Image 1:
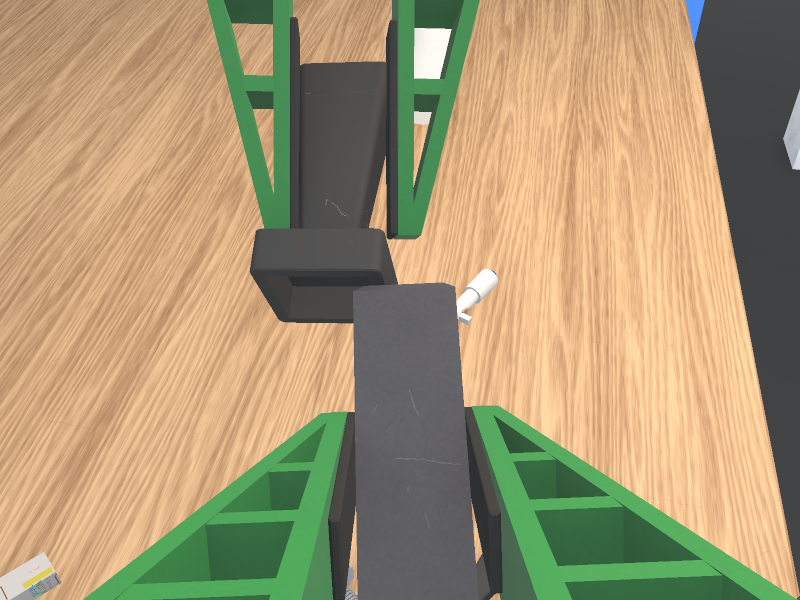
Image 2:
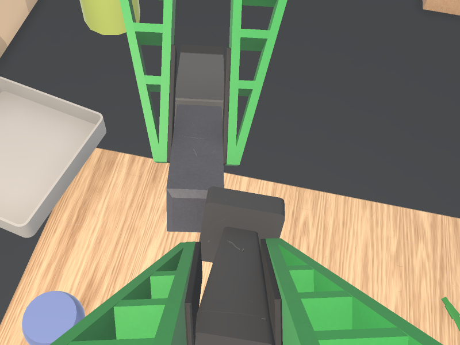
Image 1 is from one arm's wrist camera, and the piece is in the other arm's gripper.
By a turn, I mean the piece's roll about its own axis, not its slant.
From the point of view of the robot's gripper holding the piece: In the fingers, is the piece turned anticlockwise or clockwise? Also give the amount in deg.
clockwise, 11°
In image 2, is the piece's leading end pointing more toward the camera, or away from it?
away
